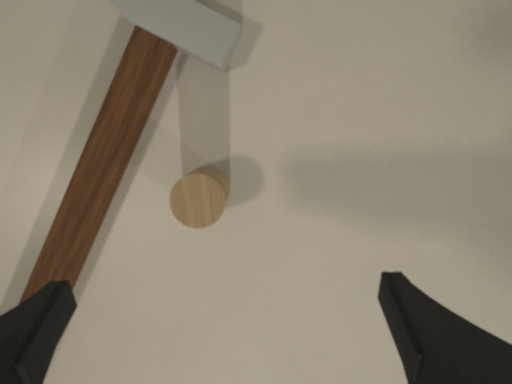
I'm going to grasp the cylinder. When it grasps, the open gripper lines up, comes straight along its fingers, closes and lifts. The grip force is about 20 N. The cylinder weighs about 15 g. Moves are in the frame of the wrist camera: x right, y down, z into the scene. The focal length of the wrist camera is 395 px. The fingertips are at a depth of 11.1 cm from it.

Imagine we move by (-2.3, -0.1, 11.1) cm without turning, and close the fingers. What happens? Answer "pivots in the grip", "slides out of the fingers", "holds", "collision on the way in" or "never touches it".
never touches it

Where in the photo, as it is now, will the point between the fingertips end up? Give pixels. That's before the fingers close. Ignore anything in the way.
(200, 237)

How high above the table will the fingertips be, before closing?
2.2 cm

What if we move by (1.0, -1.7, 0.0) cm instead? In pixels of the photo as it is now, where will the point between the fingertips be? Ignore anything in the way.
(262, 229)

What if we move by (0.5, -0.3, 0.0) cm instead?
(242, 277)

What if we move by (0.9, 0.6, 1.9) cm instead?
(258, 291)
